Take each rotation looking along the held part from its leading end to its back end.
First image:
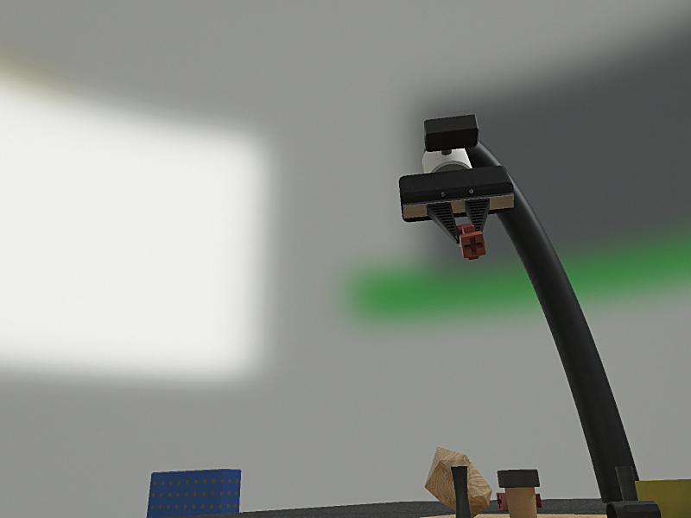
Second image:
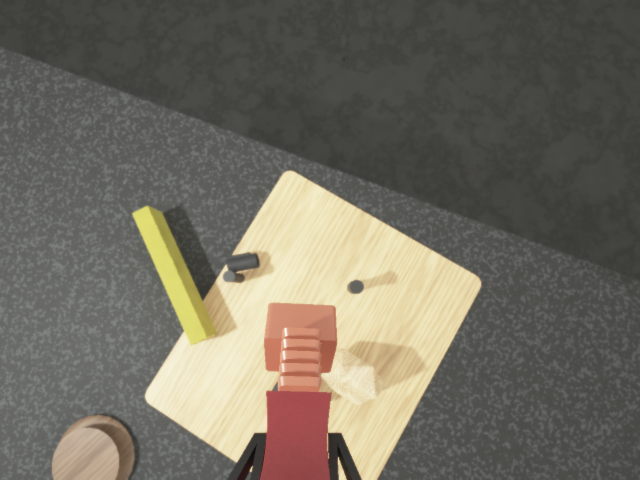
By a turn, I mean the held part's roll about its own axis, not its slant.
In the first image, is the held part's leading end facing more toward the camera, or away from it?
Toward
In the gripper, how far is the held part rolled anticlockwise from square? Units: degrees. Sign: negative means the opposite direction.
+5
